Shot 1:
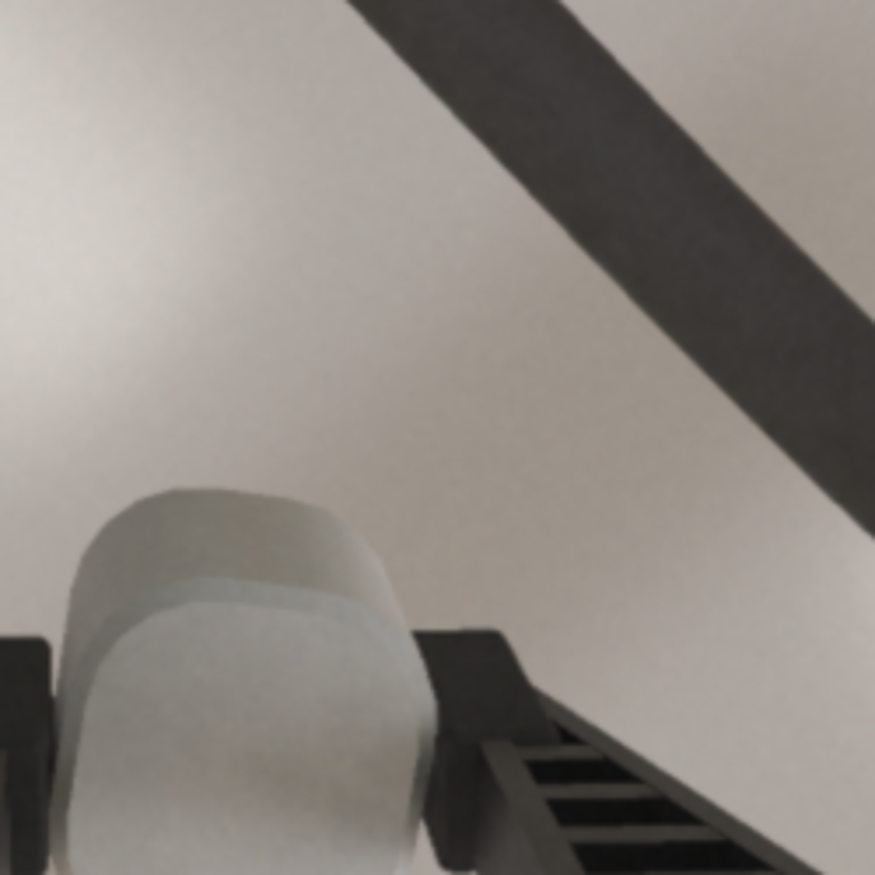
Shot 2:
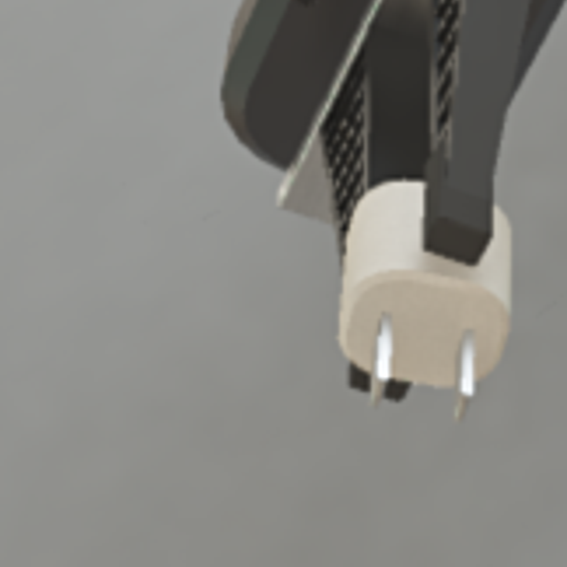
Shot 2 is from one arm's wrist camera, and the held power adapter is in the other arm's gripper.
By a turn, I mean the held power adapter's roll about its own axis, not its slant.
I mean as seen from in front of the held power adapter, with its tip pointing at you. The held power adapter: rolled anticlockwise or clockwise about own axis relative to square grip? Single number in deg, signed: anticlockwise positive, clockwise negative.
9
